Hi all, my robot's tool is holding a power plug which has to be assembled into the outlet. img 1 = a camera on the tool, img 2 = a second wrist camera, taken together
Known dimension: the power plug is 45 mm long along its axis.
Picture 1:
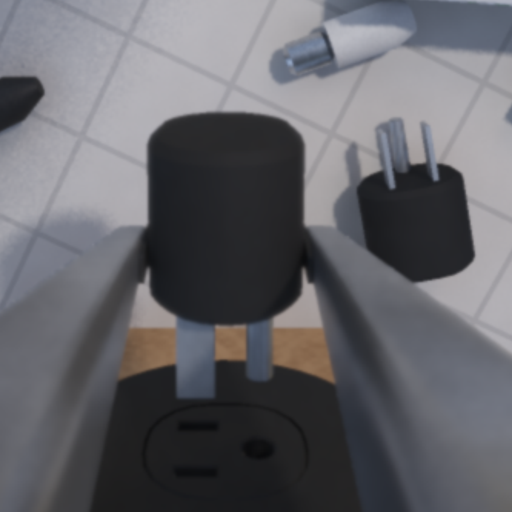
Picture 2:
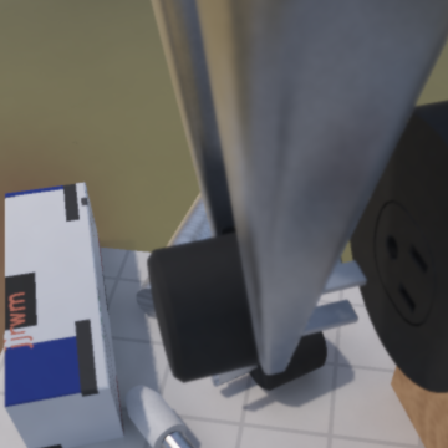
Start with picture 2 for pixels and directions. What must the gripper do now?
It's lined up and straight, so guide it straight in.
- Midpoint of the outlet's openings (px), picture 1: (225, 447)
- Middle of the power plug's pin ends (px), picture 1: (226, 376)
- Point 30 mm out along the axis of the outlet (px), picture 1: (225, 289)
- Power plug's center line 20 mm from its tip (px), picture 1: (226, 269)
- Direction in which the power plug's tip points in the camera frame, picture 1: [0.00, 0.99, 0.16]
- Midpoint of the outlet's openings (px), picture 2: (402, 264)
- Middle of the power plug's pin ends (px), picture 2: (348, 276)
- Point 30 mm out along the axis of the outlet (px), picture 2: (282, 292)
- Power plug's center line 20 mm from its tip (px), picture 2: (267, 295)
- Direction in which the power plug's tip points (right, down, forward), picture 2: [0.95, -0.23, 0.19]
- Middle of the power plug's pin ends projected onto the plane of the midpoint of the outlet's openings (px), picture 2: (402, 263)
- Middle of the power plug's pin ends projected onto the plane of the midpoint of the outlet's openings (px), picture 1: (226, 447)
